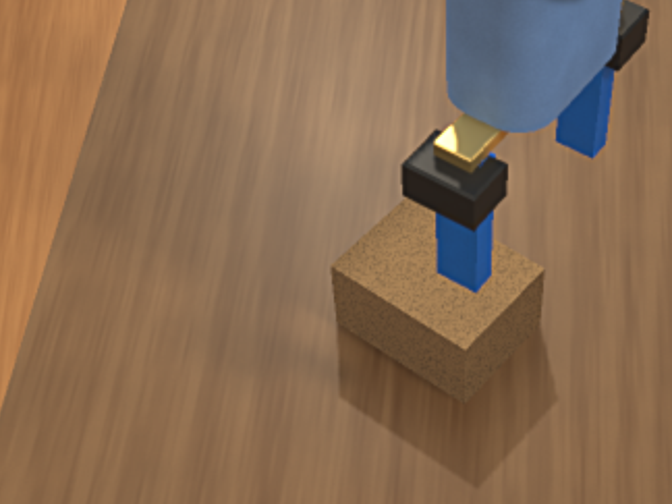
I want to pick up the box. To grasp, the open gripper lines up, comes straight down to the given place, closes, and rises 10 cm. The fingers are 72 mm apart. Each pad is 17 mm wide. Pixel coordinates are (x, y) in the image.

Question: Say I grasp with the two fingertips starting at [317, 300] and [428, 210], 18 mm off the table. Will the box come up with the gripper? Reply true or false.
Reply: true
